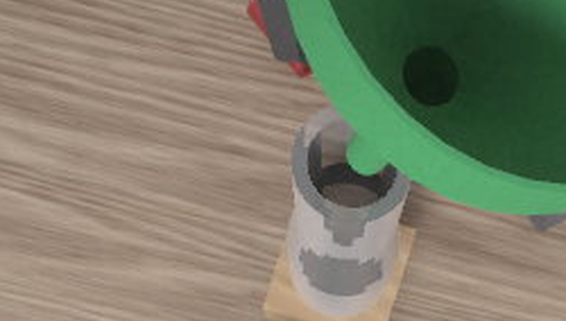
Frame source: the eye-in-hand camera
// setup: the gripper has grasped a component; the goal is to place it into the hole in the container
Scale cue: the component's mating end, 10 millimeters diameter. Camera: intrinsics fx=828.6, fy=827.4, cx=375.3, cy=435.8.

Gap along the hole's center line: 2 mm
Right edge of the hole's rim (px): [397, 169]

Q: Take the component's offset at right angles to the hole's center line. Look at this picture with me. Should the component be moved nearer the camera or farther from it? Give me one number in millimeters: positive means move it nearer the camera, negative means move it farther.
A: +1 mm

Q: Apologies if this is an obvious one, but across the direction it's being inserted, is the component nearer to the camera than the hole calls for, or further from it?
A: further
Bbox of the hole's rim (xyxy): [307, 117, 398, 207]
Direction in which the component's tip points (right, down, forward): [-0.24, -0.05, 0.97]
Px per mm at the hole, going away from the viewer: 5.2
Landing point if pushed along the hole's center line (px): [366, 157]
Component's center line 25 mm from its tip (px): [403, 109]
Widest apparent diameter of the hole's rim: 92 px
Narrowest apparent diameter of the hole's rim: 89 px

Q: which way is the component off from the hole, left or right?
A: right

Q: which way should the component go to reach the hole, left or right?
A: left

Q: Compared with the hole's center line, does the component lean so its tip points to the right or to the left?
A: Left

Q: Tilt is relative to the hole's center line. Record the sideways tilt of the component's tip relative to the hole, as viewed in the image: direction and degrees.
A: Left, 11°

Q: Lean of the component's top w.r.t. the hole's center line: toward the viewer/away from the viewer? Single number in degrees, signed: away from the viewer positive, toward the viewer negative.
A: -3
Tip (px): [366, 153]
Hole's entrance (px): [352, 162]
